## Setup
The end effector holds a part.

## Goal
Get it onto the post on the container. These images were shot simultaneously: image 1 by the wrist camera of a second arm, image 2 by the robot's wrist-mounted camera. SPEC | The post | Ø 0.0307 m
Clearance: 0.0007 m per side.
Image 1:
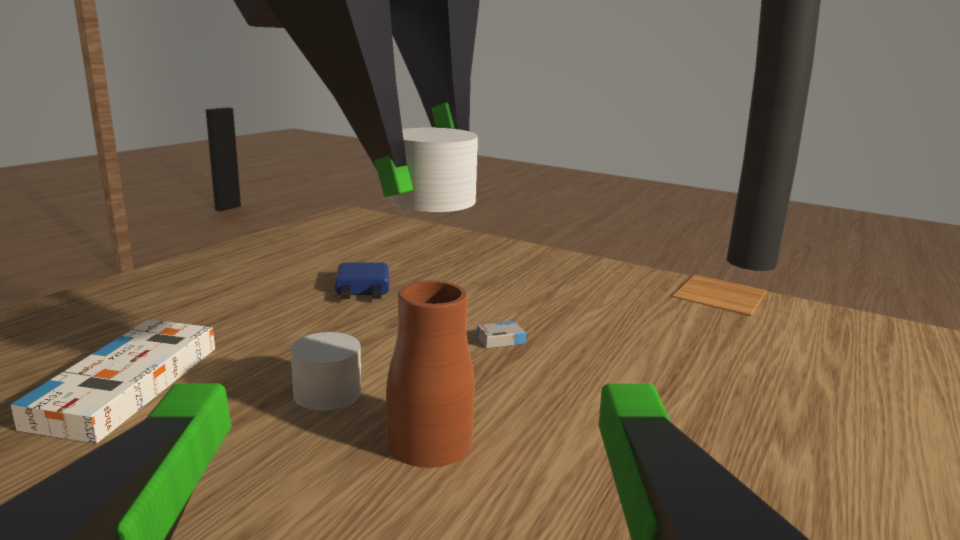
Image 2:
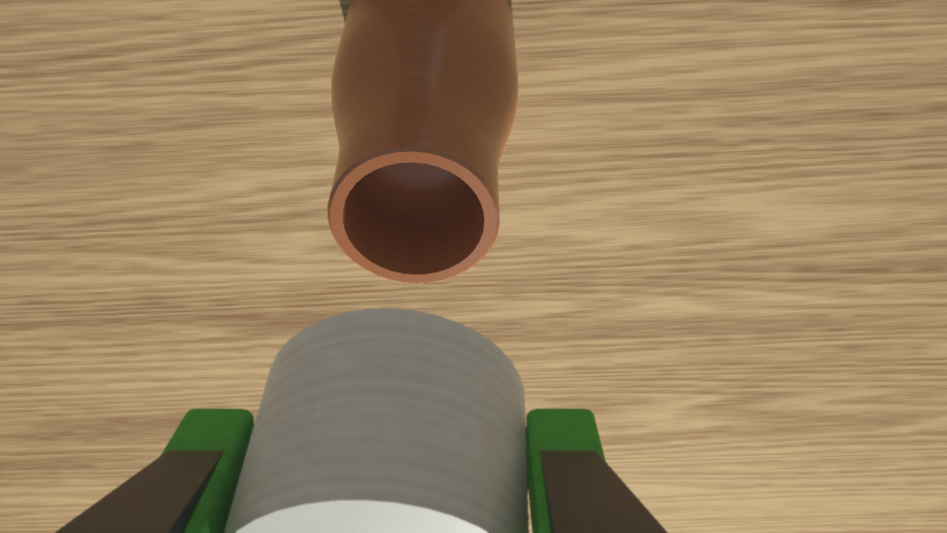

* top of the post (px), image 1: (433, 292)
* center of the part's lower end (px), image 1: (433, 200)
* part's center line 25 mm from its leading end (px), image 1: (433, 141)
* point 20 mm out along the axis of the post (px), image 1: (434, 249)
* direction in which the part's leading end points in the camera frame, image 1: [-0.04, 0.93, 0.36]
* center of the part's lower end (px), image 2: (397, 399)
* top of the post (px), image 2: (413, 221)
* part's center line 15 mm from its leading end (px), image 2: (385, 492)
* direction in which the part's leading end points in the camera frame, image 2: [0.02, -0.66, 0.75]
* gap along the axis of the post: 41.3 mm
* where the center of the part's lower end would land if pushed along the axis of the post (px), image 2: (413, 217)
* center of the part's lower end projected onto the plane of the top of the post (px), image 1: (431, 292)
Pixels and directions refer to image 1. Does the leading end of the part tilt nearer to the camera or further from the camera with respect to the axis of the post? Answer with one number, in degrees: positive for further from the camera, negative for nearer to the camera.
1
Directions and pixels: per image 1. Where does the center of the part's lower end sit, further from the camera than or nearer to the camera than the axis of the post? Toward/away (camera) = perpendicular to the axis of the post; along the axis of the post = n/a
further
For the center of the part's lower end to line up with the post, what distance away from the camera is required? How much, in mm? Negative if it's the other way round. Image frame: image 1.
-0.6
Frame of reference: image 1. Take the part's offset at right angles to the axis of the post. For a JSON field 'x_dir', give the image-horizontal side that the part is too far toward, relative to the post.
left
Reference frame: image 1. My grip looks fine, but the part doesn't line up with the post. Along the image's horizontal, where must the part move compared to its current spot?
To the right of it.
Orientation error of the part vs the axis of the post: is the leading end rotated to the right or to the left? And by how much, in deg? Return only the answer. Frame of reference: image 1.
right, 1°
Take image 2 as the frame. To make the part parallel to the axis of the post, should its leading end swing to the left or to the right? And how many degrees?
left, 1°
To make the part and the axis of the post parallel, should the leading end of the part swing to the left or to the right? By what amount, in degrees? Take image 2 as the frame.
left, 1°
